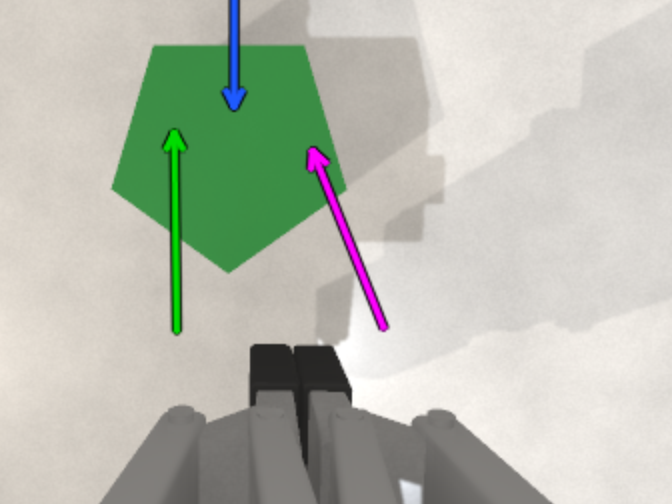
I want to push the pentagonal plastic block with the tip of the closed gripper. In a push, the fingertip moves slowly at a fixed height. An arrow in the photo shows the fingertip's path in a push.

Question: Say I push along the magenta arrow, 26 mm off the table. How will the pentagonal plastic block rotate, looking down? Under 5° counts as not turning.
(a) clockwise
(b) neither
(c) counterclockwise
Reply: c
